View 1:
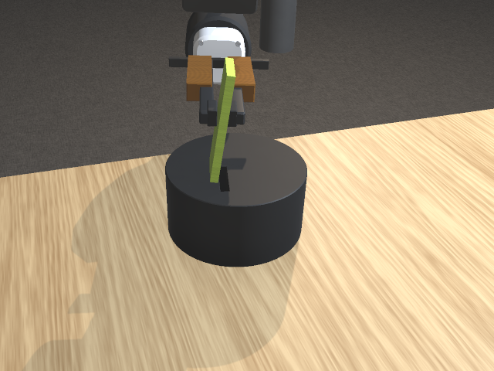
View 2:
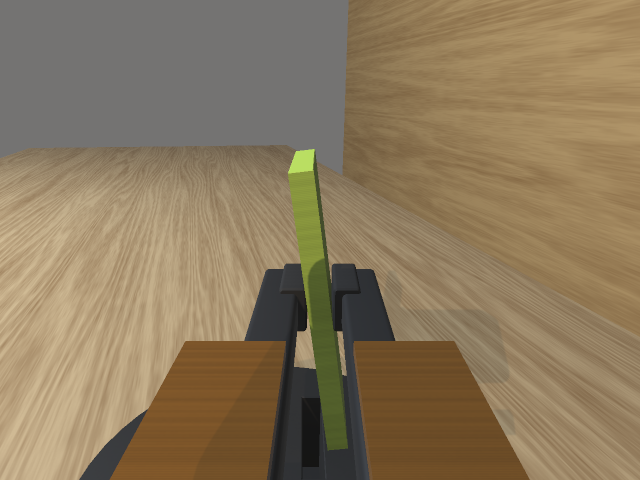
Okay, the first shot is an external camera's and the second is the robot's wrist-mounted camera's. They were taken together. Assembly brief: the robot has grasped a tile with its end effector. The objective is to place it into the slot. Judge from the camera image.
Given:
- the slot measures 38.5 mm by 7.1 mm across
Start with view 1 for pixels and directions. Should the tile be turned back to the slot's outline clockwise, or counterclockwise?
counterclockwise
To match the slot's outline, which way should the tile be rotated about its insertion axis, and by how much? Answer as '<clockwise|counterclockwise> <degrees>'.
counterclockwise 2
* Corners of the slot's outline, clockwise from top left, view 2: (302, 397), (320, 397), (325, 478), (302, 478)
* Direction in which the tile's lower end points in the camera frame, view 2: [0.12, 0.94, 0.33]
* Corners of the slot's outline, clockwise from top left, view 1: (217, 166), (226, 166), (229, 191), (220, 191)
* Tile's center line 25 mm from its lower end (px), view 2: (327, 347)
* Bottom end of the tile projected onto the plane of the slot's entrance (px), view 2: (335, 428)
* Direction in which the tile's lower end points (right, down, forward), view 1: [-0.17, 0.84, 0.51]
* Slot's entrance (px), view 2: (312, 433)
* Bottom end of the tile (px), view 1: (213, 170)
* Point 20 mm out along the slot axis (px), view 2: (313, 385)
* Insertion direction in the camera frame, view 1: [-0.03, 0.84, 0.54]
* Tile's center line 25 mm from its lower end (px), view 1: (217, 143)
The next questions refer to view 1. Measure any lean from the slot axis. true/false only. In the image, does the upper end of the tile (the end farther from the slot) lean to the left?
false
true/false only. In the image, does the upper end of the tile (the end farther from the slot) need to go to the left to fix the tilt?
true
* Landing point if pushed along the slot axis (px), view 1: (213, 179)
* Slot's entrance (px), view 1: (223, 178)
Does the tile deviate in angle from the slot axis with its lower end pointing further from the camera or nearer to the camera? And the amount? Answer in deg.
1° nearer
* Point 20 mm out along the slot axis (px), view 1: (223, 156)
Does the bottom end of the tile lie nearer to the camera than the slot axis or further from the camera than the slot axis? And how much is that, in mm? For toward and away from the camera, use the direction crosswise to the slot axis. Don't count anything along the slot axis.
2.6 mm nearer
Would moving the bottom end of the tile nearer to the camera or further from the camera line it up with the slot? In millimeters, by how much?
2.6 mm further
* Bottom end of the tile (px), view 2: (335, 407)
